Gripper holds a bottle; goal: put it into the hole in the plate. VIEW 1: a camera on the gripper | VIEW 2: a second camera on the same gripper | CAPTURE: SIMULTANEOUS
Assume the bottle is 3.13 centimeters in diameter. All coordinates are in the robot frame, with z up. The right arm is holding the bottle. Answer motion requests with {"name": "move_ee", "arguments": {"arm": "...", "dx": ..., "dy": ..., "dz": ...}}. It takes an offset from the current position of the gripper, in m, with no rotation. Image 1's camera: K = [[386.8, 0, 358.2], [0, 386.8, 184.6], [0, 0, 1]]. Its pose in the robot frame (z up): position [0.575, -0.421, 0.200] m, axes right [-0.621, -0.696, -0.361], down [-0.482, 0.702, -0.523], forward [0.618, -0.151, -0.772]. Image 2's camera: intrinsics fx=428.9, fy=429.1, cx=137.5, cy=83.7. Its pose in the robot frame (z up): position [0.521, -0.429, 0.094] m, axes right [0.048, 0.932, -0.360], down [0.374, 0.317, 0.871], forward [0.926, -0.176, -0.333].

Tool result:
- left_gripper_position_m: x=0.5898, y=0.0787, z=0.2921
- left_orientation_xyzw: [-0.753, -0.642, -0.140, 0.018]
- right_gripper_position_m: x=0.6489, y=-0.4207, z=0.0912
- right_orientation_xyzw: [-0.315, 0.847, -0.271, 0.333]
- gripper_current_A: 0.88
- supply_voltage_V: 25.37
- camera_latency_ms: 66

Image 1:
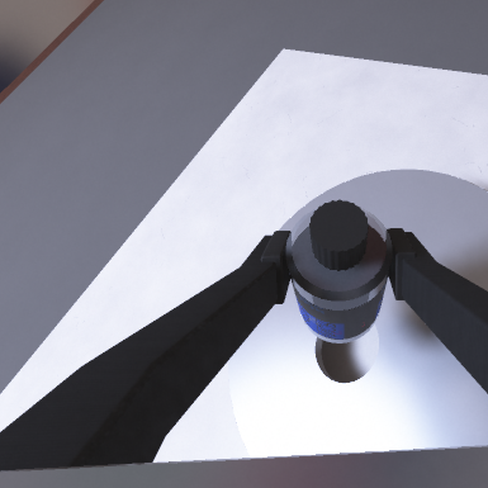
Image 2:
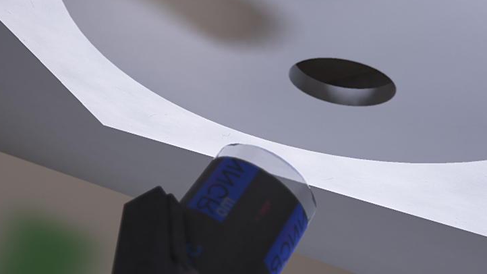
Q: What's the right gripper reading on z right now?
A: 0.0912 m
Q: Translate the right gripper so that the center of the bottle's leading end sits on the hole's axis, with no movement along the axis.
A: {"name": "move_ee", "arguments": {"arm": "right", "dx": 0.0041, "dy": 0.0148, "dz": 0.0000}}
